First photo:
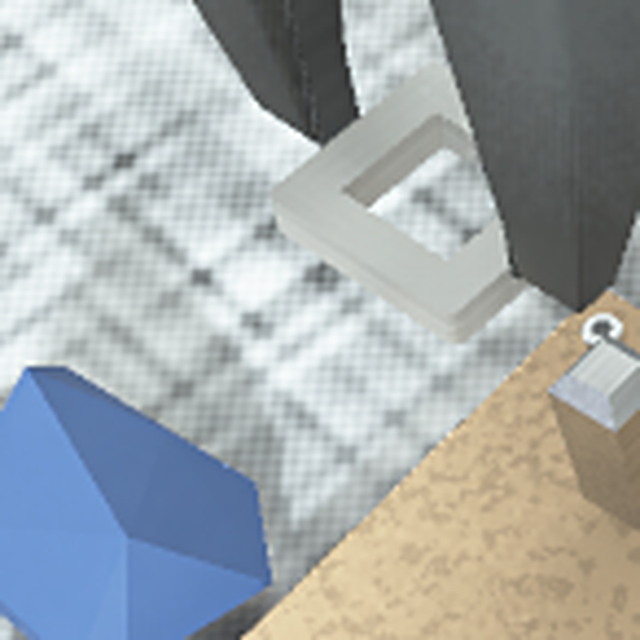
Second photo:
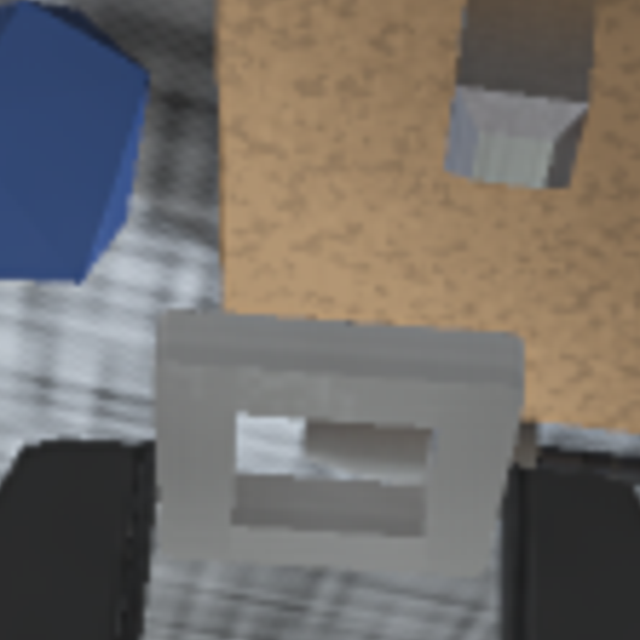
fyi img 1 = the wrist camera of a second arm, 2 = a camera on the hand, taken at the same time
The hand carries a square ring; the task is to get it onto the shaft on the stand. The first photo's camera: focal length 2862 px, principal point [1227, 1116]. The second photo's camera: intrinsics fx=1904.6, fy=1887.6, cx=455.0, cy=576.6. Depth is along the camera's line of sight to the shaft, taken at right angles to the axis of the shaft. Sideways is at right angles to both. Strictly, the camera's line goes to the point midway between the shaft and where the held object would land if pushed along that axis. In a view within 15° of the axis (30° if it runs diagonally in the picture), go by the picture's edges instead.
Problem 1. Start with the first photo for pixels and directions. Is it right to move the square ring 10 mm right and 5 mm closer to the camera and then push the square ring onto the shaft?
Not yet. Tilt the square ring's back end 6.1 deg left, pivoting on its leading end. Then make that move, and guide it straight on.
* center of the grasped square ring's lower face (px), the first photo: [448, 219]
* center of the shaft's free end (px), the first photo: [605, 368]
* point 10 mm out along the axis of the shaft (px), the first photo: [584, 299]
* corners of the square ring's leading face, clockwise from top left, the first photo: [274, 229], [440, 94], [620, 209], [457, 351]
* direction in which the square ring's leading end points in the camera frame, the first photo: [-0.10, 0.45, 0.89]
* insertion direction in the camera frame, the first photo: [0.01, 0.43, 0.90]
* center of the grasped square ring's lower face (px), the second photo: [334, 423]
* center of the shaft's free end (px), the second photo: [512, 161]
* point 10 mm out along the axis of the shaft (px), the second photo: [500, 279]
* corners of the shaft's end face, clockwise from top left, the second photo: [479, 132], [554, 142], [543, 189], [471, 179]
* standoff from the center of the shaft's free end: 20 mm
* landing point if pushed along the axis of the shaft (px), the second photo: [367, 190]
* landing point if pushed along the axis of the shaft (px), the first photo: [498, 359]
